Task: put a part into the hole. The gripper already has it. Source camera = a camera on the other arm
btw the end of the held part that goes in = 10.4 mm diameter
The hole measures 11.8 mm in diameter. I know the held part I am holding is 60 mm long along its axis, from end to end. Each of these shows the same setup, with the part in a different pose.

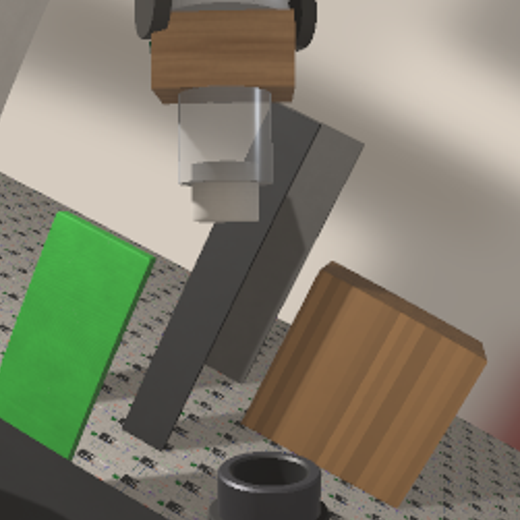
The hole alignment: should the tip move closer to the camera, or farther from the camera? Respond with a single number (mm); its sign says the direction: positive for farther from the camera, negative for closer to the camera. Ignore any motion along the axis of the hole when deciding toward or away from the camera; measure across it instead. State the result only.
-9.0

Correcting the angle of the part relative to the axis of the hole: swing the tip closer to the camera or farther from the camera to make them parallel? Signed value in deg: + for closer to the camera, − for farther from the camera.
-5.0

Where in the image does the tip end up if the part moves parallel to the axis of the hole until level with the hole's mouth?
[224, 447]

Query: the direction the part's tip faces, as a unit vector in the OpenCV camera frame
[0.00, 0.98, 0.19]

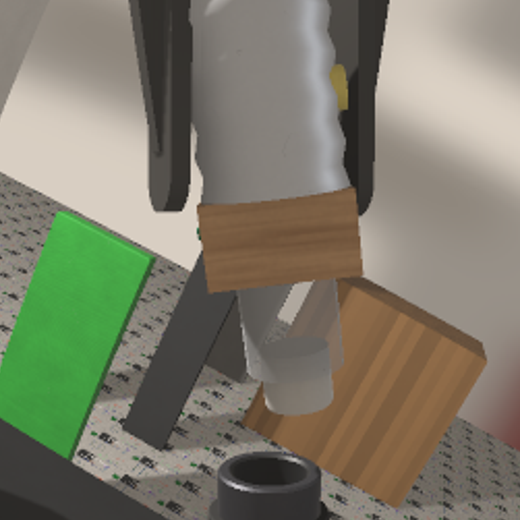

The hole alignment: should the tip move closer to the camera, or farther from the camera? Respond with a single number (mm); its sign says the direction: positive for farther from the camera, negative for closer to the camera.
-1.5

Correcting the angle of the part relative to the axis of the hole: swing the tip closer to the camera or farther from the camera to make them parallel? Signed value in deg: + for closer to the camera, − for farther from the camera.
4.1

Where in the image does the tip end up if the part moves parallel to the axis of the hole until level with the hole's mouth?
[297, 466]

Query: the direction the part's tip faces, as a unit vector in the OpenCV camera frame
[0.12, 0.94, 0.33]

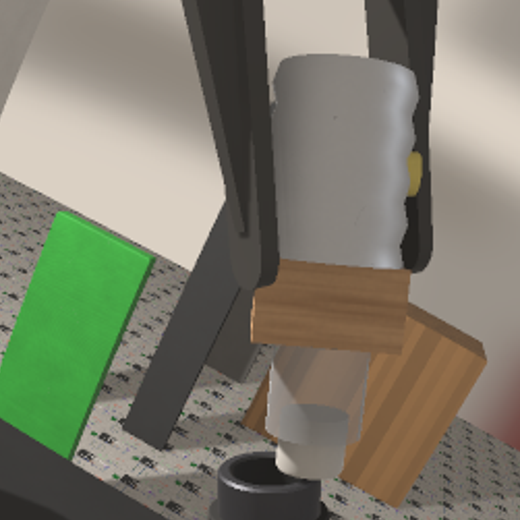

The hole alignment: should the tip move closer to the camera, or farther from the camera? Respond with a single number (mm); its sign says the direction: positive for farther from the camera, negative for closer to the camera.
0.5

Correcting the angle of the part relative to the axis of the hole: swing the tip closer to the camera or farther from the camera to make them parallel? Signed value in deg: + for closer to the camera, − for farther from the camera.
-3.4

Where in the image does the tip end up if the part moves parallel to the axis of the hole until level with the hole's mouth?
[308, 471]

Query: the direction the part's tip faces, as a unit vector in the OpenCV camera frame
[-0.09, 0.97, 0.22]
